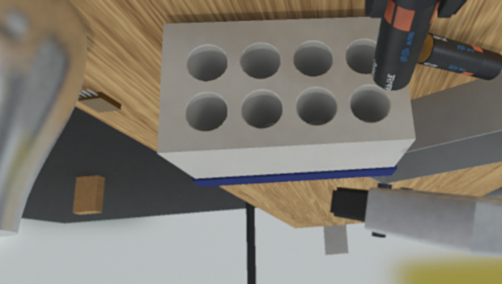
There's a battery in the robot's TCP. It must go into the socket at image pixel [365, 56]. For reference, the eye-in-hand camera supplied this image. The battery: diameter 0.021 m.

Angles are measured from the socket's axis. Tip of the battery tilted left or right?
Right

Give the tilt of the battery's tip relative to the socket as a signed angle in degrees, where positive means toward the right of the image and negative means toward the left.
+4°

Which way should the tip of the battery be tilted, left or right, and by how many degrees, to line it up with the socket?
Left, 4 degrees

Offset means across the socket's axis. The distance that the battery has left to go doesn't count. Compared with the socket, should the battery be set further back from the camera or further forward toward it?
Further back

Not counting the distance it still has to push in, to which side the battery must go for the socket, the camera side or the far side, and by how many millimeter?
To the far side, 22 mm.

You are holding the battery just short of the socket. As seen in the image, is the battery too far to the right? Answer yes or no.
Yes

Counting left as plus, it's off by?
-17 mm

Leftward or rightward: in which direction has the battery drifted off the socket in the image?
Rightward

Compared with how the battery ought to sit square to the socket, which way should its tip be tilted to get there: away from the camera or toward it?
Away from the camera

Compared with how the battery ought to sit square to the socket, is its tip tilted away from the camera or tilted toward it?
Toward it

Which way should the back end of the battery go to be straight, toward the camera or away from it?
Toward the camera, by 4°.
